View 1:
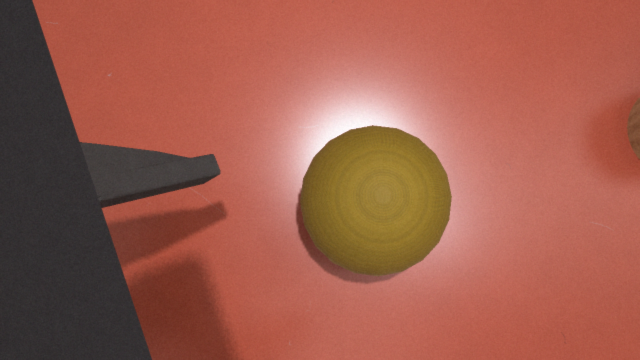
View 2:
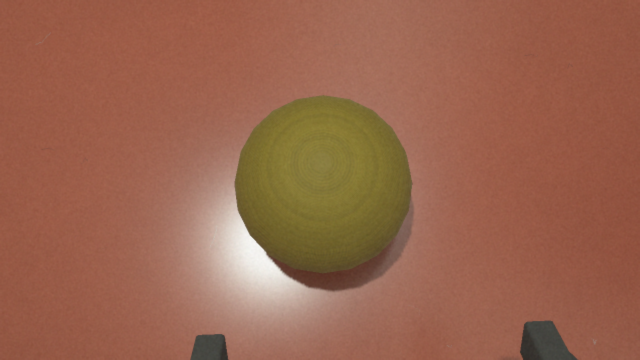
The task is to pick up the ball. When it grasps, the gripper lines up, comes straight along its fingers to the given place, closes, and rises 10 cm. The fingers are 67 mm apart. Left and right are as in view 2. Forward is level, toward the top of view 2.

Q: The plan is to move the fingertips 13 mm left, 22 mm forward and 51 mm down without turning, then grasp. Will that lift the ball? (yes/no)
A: no

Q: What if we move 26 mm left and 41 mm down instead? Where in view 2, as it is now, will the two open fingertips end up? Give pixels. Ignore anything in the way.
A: (163, 341) and (390, 332)

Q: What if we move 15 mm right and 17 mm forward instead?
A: (294, 272) and (581, 260)

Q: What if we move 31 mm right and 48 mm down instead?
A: (355, 341) and (574, 332)
